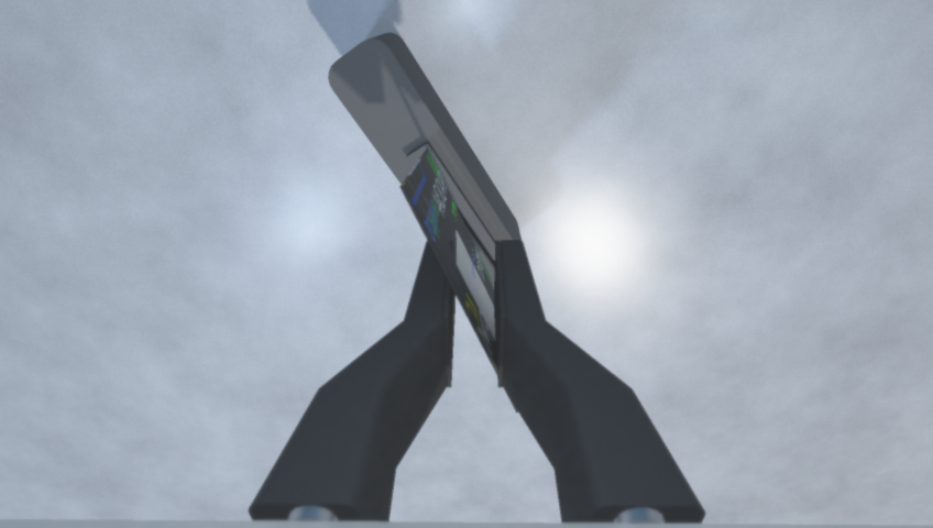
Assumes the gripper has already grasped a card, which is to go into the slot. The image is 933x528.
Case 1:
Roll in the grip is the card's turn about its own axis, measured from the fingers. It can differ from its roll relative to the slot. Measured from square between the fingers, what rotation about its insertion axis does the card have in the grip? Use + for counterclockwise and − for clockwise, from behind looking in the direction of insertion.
25°
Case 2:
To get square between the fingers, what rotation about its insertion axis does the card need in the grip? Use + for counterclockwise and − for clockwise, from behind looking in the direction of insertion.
-25°
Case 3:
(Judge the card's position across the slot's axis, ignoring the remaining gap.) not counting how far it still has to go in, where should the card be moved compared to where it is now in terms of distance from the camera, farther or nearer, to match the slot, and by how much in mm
farther, 4 mm
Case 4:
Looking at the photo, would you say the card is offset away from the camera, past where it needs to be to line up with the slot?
No
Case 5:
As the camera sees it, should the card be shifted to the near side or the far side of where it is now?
the far side
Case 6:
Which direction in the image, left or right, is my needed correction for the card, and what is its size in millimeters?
Right, 1 mm
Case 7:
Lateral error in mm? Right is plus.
-1 mm
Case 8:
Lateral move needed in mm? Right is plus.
1 mm
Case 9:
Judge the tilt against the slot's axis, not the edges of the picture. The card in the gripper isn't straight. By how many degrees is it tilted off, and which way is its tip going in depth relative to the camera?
10°, tip away from the camera
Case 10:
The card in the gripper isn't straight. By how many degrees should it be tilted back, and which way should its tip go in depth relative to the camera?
10°, tip toward the camera
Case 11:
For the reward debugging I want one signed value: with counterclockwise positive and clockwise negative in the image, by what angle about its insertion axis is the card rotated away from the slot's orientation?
-7°
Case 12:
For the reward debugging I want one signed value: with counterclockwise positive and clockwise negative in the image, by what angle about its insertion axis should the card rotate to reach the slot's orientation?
7°
